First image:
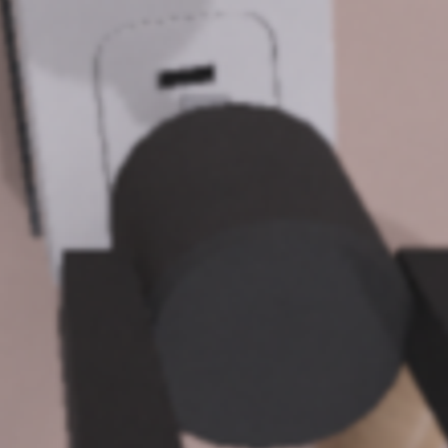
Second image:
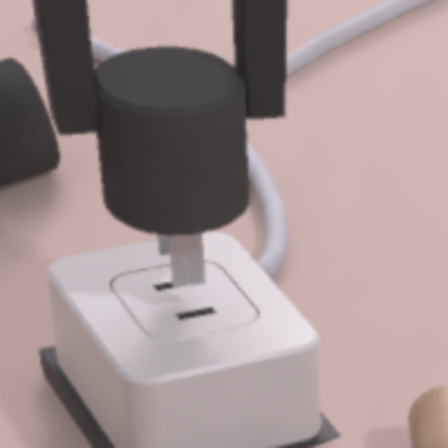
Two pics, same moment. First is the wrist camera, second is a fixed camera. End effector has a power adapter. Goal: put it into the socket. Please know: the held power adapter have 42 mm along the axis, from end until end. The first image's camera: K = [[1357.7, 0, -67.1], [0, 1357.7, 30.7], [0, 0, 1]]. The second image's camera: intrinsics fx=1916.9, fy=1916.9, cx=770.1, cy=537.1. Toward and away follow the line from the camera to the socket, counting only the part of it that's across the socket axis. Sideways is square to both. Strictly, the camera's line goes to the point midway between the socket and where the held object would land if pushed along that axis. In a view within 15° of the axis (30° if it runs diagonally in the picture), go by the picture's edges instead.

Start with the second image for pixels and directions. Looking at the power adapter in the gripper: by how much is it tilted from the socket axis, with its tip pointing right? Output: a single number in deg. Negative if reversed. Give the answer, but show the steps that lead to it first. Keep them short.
Tip at (181, 268)
30 mm back along its center line: (172, 133)
If it were straight, that would be at (172, 131)
The difference has a component of 0.2 px left
At about 5.41 px/mm, that's 0.2 / 5.41 = 0.0 mm
Its back end leans asin(0.0 / 30) = 0° that way
=> 0
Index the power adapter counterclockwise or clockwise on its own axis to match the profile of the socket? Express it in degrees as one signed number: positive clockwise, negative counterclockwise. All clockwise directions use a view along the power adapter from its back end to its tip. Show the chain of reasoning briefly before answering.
Across its tip, its midline runs from (165, 270) to (197, 267)
Matched to the socket, that would run from (166, 272) to (197, 265)
So it's rolled about 9° clockwise
=> -9
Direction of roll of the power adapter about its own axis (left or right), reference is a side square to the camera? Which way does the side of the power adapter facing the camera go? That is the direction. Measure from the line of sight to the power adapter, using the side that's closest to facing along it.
Right
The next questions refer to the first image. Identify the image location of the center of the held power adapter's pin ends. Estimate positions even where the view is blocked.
(199, 142)
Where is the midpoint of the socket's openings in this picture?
(189, 120)
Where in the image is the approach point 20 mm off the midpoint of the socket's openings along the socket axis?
(221, 195)
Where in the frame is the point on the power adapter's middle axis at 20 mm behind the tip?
(231, 227)
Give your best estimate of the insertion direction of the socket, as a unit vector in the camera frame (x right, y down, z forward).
[-0.01, -0.39, 0.92]
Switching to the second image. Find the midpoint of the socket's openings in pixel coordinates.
(184, 298)
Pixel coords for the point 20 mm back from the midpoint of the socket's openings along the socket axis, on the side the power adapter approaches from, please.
(178, 210)
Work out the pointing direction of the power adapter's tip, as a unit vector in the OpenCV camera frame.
[-0.12, 0.78, 0.61]
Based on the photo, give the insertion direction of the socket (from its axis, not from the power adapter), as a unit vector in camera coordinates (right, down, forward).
[-0.12, 0.80, 0.59]
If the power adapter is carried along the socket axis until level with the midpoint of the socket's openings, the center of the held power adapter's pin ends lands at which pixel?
(183, 298)
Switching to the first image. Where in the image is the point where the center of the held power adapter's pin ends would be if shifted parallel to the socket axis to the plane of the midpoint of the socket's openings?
(189, 118)
